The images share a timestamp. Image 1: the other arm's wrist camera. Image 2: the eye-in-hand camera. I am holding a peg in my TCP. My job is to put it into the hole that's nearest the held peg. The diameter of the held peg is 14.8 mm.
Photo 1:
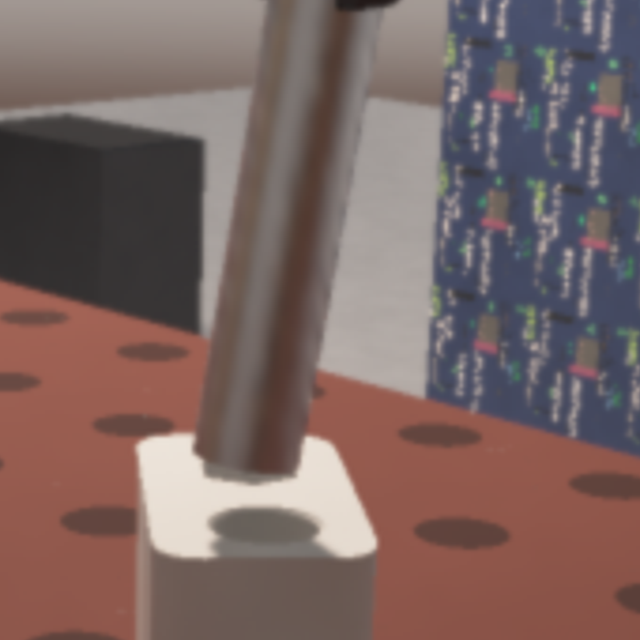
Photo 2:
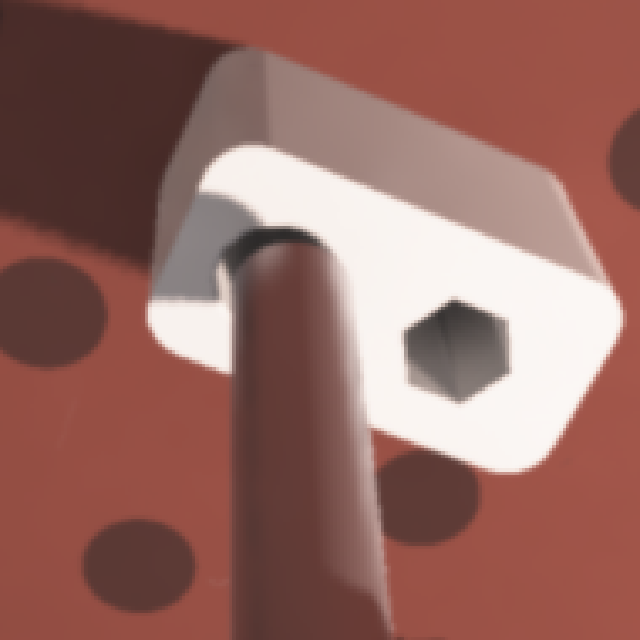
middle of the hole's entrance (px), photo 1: (266, 524)
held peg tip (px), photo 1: (245, 459)
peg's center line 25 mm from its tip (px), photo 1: (277, 276)
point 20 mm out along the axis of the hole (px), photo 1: (270, 382)
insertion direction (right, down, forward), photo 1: [-0.02, 0.94, 0.35]
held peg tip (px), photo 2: (291, 294)
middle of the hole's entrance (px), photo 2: (276, 282)
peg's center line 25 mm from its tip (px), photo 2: (299, 427)
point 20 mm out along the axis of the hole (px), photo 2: (281, 356)
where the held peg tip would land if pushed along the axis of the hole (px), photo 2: (289, 263)
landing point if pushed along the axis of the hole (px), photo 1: (243, 523)

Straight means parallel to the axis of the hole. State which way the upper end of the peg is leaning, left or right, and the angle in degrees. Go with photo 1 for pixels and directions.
Right, 8.0 degrees

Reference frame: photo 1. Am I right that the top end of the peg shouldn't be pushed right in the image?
Yes

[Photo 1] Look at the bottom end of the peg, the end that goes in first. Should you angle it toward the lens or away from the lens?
away

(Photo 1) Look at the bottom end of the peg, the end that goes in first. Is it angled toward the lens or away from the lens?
toward

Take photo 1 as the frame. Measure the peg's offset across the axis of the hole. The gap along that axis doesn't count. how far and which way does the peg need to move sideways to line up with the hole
3.1 mm right

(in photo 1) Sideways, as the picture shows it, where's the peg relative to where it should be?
Too far left

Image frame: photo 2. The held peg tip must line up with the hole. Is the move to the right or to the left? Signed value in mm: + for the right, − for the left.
-1.7
